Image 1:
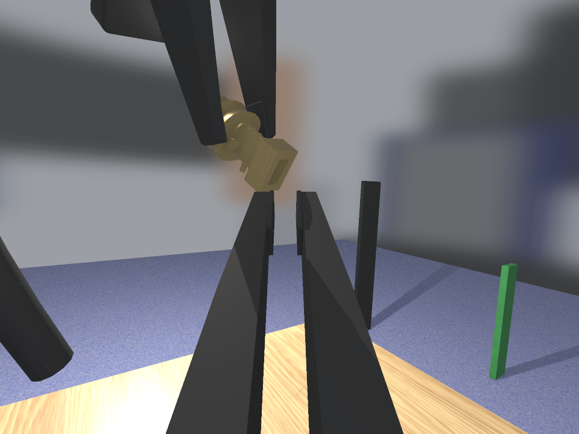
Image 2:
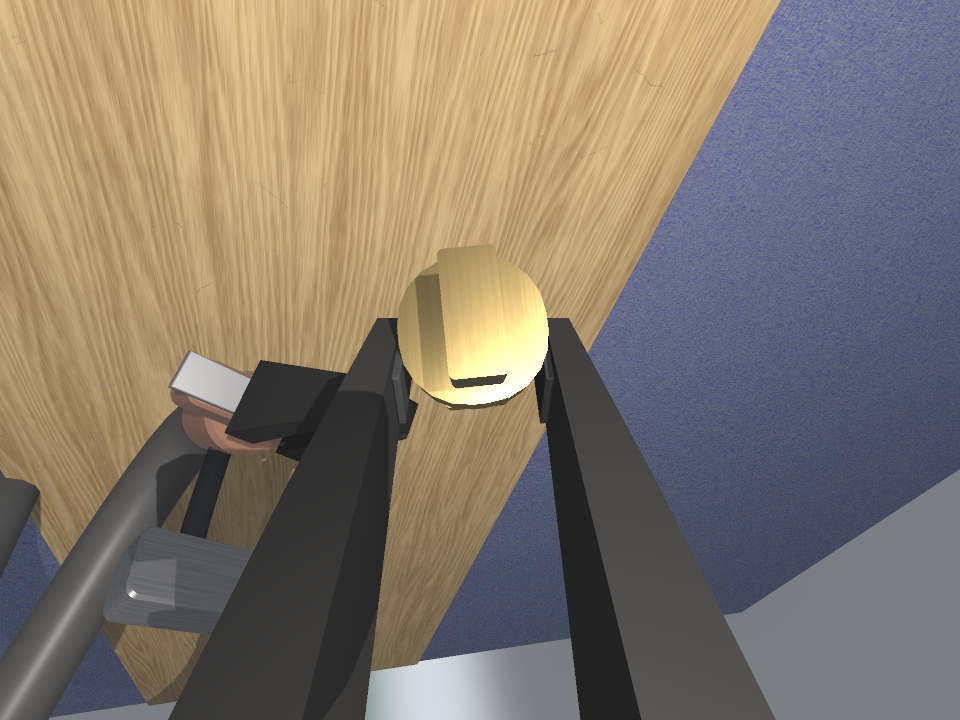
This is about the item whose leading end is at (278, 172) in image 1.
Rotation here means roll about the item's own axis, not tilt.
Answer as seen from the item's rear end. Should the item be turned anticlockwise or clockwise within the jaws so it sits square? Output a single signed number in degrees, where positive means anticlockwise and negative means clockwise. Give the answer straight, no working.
-6
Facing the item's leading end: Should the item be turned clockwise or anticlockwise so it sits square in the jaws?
anticlockwise
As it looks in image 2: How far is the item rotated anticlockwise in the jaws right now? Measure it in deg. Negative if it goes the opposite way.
6
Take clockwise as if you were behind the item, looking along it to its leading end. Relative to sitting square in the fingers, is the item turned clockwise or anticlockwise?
anticlockwise
